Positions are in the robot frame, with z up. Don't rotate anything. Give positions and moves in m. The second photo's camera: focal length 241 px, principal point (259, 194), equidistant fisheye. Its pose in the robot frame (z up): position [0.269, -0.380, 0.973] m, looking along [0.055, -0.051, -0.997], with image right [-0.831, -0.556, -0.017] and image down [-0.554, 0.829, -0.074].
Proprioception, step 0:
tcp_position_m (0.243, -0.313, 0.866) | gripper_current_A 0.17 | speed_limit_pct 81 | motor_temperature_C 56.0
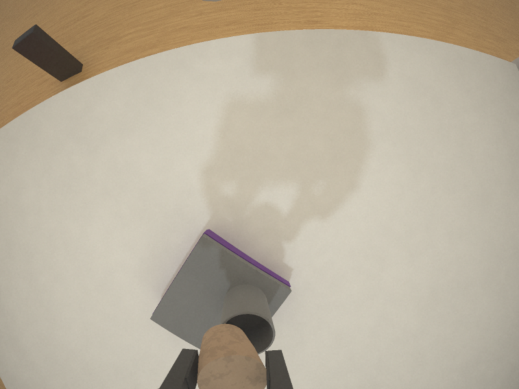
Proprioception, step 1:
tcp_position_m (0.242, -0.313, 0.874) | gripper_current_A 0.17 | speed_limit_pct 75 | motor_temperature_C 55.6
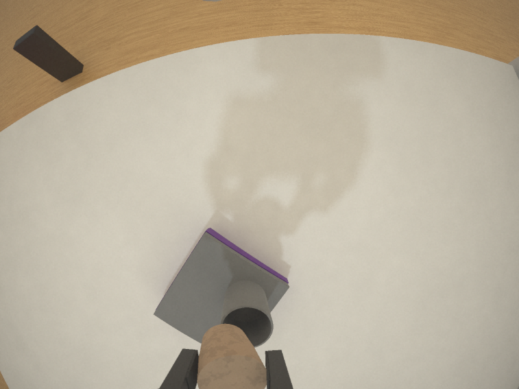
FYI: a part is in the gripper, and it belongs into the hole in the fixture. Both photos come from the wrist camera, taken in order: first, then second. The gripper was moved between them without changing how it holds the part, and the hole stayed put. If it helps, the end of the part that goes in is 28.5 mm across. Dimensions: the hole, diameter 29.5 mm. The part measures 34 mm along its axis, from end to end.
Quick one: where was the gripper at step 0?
(0.243, -0.313, 0.866)

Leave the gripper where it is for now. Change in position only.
(0.000, 0.000, 0.000)
